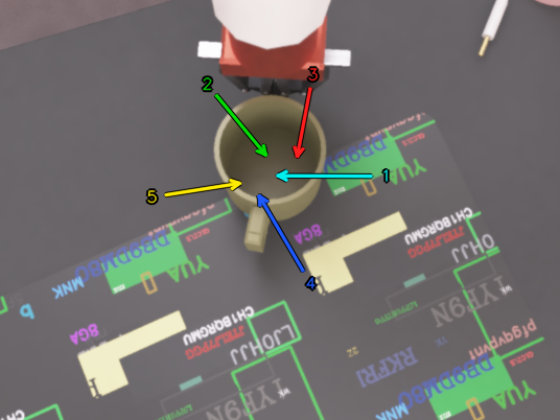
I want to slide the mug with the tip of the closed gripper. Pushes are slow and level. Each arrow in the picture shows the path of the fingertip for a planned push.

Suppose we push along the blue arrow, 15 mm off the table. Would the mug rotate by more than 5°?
Yes
